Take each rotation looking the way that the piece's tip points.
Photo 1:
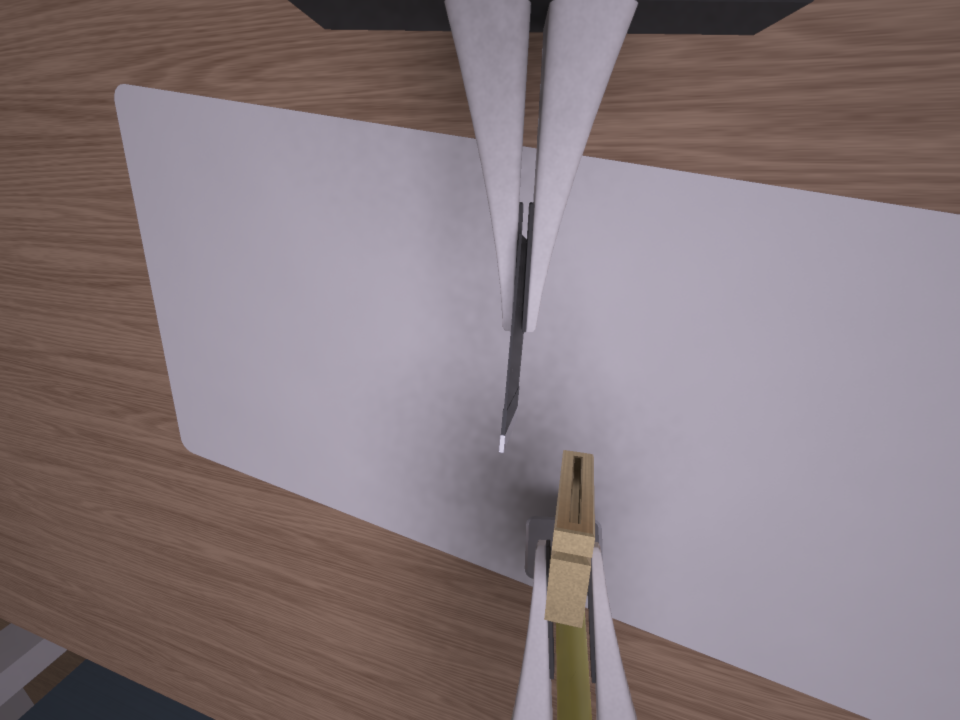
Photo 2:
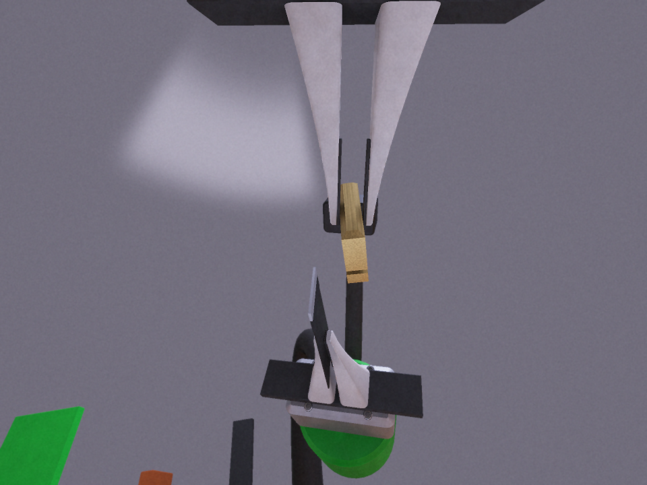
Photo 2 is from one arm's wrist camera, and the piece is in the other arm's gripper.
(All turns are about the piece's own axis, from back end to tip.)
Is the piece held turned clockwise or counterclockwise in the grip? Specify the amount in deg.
8° clockwise
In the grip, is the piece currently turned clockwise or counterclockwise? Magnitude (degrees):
8° clockwise
